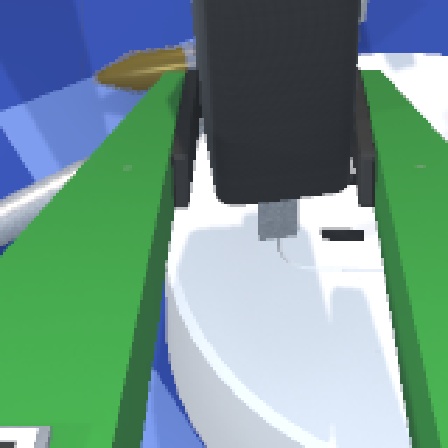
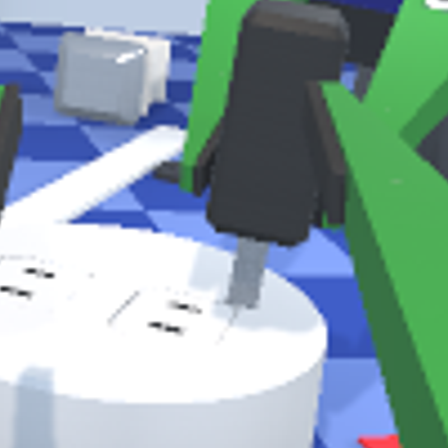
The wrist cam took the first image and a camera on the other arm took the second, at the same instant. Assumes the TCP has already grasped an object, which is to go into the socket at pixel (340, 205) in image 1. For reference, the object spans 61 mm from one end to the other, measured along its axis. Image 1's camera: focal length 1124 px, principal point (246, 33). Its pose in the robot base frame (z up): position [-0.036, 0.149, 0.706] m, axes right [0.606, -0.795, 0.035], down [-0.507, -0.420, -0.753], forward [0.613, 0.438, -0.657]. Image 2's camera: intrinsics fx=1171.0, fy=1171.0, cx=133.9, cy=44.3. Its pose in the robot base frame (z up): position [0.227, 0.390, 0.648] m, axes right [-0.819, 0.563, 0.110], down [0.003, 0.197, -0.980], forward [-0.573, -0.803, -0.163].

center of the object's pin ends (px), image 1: (271, 206)
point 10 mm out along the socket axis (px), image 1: (346, 167)
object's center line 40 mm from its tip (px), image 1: (269, 27)
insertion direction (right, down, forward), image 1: [-0.03, 0.75, 0.66]
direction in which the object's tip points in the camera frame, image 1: [0.02, 0.75, 0.66]
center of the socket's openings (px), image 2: (175, 317)
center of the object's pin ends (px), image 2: (243, 295)
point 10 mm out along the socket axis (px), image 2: (181, 271)
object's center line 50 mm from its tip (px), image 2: (288, 62)
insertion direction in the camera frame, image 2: [-0.11, 0.98, 0.16]
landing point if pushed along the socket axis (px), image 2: (240, 321)
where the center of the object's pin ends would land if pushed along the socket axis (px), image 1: (269, 229)

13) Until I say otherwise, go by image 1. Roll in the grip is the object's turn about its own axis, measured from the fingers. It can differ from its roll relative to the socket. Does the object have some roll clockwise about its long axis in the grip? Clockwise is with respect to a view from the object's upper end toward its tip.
no

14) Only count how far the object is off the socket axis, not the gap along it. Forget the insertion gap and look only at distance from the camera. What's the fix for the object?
Move it away from the camera.

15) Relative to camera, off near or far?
Near

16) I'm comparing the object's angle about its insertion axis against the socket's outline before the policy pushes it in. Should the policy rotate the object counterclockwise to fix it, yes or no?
No.

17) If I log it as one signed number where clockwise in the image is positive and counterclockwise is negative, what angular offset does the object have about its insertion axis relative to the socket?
-9°

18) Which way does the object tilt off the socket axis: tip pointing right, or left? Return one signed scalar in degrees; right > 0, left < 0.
3

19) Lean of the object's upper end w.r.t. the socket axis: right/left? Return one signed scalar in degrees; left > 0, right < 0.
3

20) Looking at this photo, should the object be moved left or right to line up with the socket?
It should be moved right.

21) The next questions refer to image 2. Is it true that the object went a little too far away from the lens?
Yes

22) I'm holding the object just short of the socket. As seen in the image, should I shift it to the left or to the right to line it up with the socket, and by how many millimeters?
To the left, 13.5 mm

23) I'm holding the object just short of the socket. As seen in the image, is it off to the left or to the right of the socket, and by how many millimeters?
To the right, 13.5 mm
